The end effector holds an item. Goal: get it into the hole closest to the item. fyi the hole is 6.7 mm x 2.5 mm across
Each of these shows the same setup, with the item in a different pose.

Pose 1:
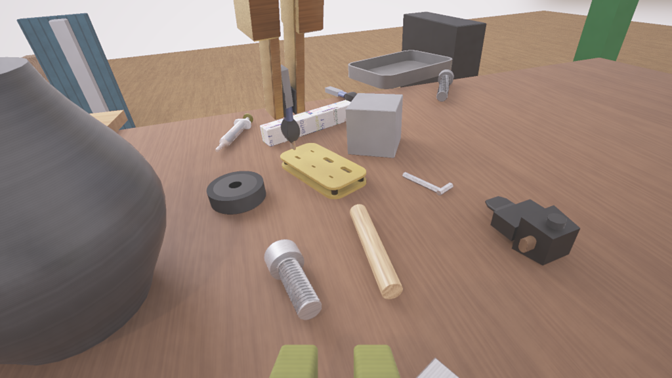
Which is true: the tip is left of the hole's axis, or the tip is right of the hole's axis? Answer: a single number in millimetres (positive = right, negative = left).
-2

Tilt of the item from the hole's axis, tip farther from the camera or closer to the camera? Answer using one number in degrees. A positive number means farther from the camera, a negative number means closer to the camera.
12
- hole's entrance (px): (297, 157)

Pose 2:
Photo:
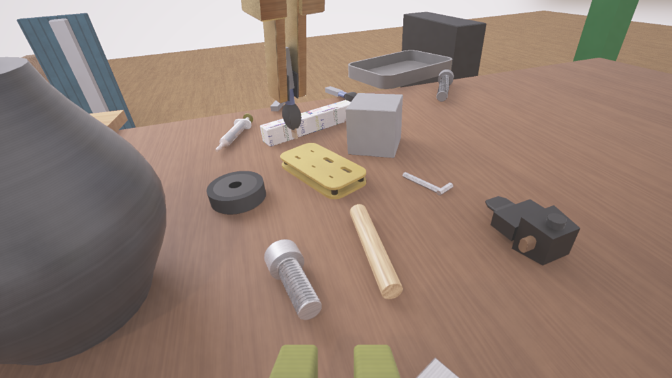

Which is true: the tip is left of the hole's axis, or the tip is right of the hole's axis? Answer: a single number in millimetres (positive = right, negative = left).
0

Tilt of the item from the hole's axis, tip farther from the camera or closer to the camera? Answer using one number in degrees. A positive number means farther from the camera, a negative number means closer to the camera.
0
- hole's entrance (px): (297, 157)

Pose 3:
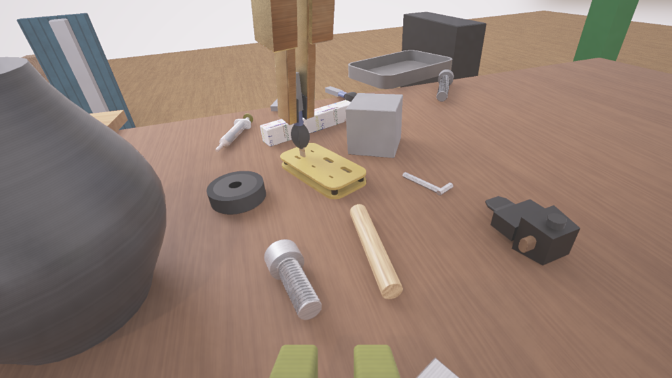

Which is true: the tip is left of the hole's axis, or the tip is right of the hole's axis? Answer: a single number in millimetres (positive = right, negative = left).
4

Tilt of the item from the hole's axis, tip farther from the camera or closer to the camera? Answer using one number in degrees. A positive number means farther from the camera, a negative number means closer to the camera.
0
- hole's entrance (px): (297, 157)
